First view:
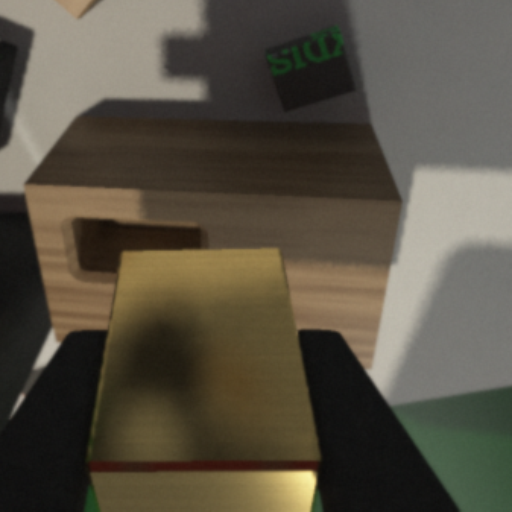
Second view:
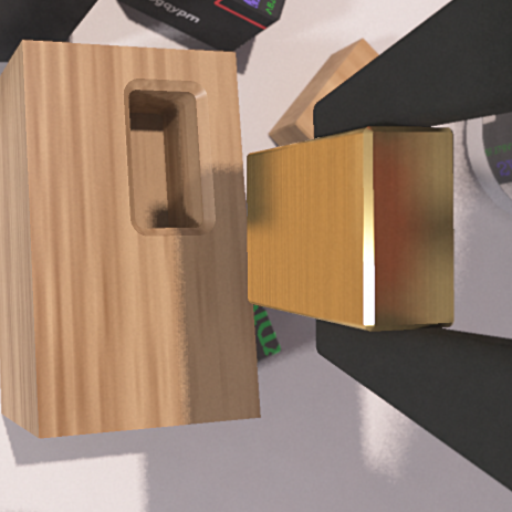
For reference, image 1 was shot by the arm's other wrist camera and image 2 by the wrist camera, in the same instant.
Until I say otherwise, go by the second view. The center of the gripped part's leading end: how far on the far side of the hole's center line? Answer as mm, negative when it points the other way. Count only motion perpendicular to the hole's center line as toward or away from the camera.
7.2

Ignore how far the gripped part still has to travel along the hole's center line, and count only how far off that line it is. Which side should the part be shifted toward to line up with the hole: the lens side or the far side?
the lens side

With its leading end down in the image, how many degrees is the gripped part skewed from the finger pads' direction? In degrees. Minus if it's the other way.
-1

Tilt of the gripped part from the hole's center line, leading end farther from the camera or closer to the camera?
Farther

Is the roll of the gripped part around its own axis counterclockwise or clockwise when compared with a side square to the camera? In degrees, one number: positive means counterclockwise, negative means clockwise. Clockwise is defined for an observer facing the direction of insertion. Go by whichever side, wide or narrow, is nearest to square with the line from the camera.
1
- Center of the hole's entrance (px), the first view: (135, 253)
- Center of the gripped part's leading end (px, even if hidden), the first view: (201, 275)
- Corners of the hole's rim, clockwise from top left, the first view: (67, 221), (199, 228), (201, 284), (77, 276)
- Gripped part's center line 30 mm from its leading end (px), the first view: (203, 426)
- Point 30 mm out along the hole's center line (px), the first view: (102, 350)
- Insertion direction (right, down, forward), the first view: [0.14, -0.46, 0.88]
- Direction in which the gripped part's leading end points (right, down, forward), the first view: [0.02, -0.54, 0.84]
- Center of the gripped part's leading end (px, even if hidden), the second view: (279, 227)
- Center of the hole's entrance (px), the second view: (169, 156)
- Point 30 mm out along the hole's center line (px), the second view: (238, 123)
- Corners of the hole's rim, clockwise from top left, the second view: (131, 86), (199, 89), (208, 226), (139, 227)
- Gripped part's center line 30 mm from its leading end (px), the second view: (373, 228)
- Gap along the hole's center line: 21.2 mm
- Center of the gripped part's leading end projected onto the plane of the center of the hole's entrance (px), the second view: (227, 238)
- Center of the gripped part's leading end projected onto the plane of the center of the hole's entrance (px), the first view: (211, 213)

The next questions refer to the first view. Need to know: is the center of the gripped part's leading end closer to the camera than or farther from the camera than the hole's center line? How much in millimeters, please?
Closer, 17.5 mm

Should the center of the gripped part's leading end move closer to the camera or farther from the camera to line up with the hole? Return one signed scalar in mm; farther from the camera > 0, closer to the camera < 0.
17.5

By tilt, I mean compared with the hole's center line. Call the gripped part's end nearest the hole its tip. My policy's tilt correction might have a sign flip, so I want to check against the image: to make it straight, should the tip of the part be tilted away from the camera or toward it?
The tip should be tilted away from the camera.

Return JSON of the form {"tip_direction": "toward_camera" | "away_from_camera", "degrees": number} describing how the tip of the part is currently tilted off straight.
{"tip_direction": "toward_camera", "degrees": 3}
